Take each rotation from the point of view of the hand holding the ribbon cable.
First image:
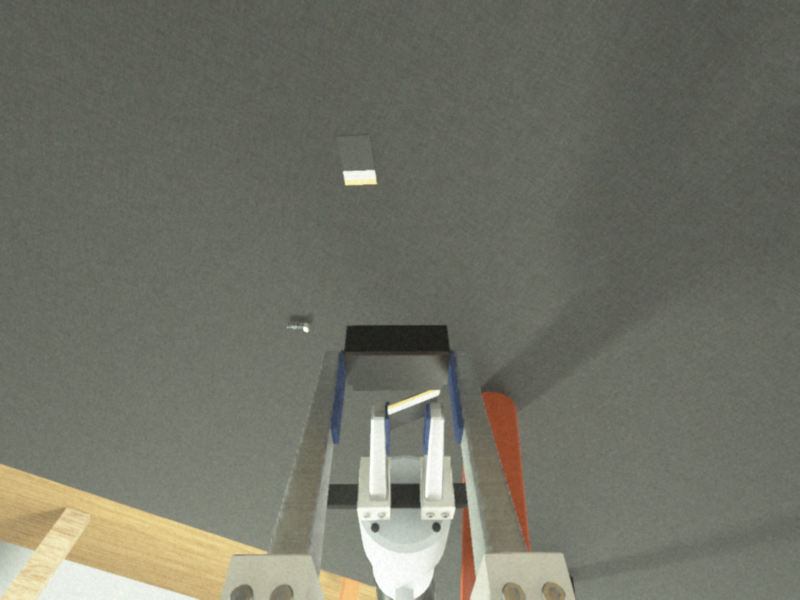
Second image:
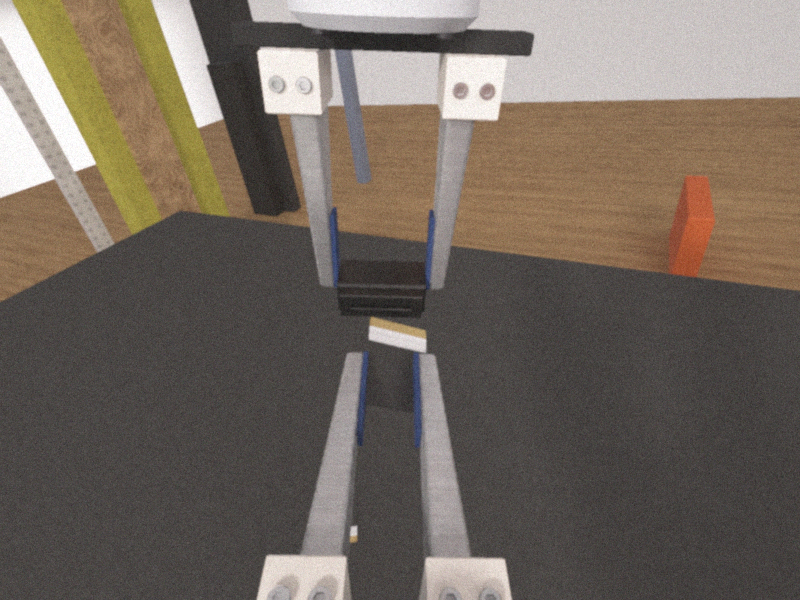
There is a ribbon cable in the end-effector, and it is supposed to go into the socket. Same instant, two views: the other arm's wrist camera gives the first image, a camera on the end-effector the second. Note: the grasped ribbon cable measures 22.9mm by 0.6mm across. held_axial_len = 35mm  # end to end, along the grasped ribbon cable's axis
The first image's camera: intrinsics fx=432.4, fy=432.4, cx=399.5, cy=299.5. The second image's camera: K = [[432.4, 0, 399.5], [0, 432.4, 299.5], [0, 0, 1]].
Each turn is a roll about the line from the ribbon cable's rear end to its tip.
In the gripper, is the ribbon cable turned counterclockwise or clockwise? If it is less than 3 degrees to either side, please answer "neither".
Clockwise
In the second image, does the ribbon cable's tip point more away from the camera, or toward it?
Away
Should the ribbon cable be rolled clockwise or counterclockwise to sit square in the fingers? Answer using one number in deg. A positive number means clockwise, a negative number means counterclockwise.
-22
